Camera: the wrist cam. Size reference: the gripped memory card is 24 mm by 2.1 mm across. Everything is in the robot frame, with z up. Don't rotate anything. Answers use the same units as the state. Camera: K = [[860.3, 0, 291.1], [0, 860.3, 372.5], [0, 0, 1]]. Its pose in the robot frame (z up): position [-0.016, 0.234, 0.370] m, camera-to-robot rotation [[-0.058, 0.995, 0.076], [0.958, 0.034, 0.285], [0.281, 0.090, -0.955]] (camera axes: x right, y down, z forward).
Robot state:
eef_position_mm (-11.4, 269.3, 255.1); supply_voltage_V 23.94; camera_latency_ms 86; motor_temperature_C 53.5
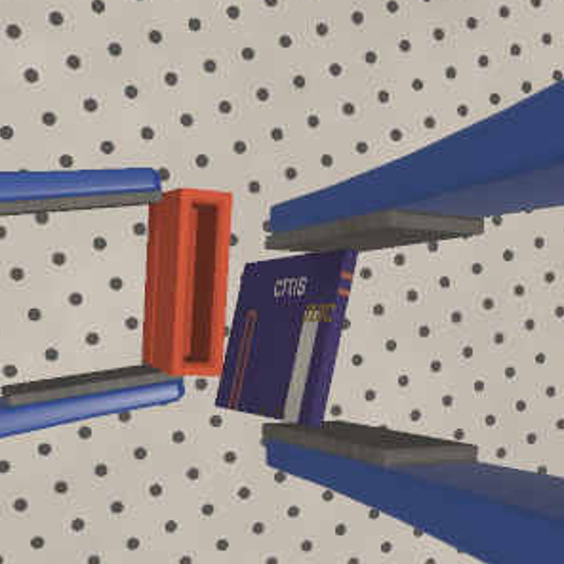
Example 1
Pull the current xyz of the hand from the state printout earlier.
(-11.4, 269.3, 255.1)
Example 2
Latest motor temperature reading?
53.5 C
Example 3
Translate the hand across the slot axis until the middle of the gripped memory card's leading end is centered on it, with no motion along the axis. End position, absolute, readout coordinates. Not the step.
(-19.5, 264.5, 255.9)
